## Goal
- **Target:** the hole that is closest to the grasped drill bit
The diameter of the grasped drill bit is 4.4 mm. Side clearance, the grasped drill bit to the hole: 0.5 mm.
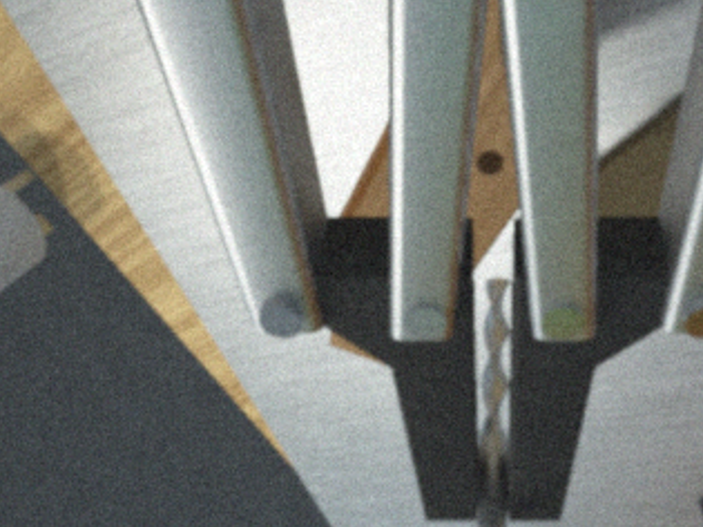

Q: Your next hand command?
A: Tilt the grasped drill bit's back end 5° toward the viewer, pivoting on its leading end. Shift the grasped drill bit 0.12 cm to the left and 0.15 cm away from the viewer. Then guide it straight in.
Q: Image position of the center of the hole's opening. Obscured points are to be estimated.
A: (490, 163)
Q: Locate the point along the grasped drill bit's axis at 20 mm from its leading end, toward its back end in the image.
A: (495, 376)
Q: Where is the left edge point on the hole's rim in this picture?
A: (476, 163)
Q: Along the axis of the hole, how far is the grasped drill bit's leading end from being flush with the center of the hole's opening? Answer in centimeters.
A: 3.48 cm
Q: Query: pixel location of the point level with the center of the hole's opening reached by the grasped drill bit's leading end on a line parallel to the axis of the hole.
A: (497, 156)
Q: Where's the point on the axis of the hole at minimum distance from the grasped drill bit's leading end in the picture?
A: (490, 288)
